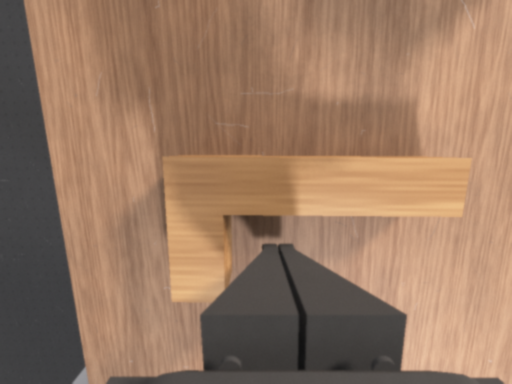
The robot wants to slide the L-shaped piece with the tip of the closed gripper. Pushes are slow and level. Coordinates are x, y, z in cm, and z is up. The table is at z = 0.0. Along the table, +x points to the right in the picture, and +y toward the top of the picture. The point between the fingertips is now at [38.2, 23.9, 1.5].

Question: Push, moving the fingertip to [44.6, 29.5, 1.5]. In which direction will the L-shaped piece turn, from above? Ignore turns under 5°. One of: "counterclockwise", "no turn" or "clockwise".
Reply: counterclockwise
